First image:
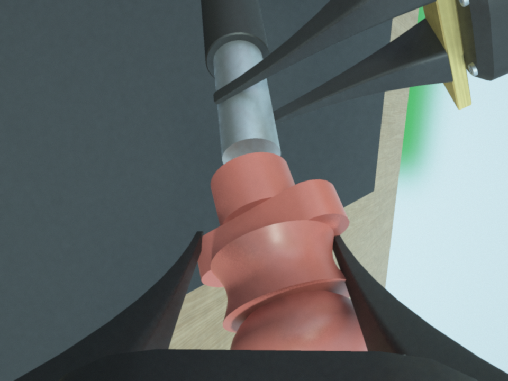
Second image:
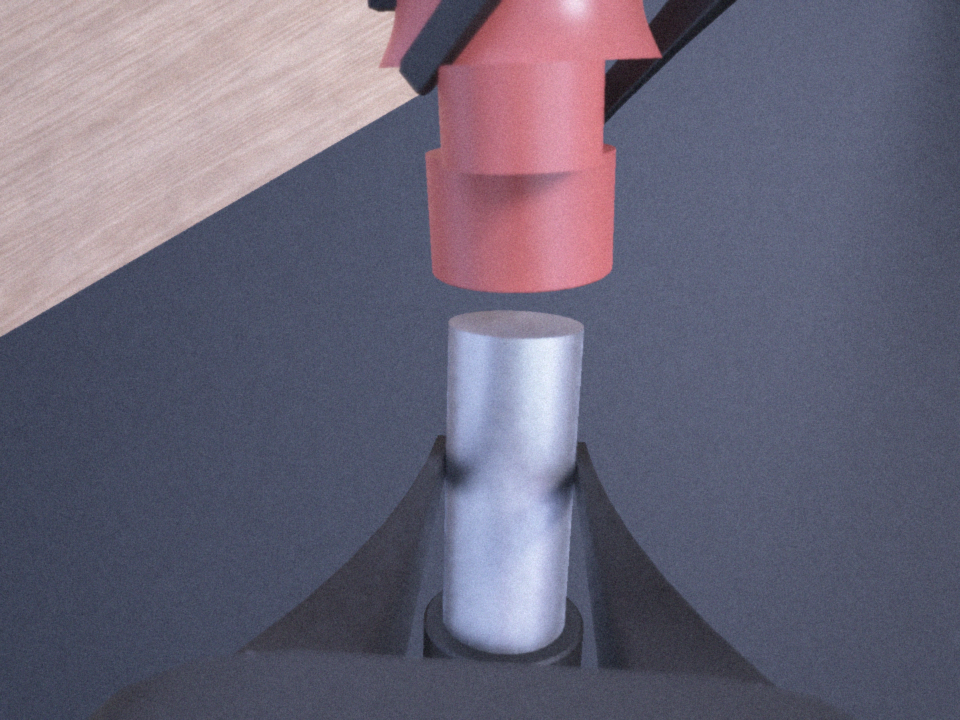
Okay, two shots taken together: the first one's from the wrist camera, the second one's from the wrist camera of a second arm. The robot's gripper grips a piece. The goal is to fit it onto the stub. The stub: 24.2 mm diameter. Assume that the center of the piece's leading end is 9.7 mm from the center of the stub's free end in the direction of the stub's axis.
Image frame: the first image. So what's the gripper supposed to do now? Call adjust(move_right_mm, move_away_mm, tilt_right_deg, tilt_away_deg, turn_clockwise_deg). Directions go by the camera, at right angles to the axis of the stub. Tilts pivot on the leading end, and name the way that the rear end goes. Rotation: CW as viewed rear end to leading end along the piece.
adjust(1.9, -0.3, -8, 0, 0)
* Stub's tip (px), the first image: (251, 157)
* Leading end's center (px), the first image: (249, 177)
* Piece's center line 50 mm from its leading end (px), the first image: (286, 297)
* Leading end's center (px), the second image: (521, 268)
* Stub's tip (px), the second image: (516, 323)
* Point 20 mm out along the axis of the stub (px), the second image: (521, 209)
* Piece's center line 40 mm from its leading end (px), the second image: (517, 21)
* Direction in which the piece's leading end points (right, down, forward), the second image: [0.04, 0.93, 0.37]
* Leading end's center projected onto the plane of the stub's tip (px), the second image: (519, 321)
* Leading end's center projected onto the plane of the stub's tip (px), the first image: (247, 158)

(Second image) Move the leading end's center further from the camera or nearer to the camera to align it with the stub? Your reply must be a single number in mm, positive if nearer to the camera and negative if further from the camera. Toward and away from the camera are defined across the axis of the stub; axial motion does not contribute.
1.8

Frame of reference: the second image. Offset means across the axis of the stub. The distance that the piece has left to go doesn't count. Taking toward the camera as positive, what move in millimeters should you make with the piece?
1.8 mm
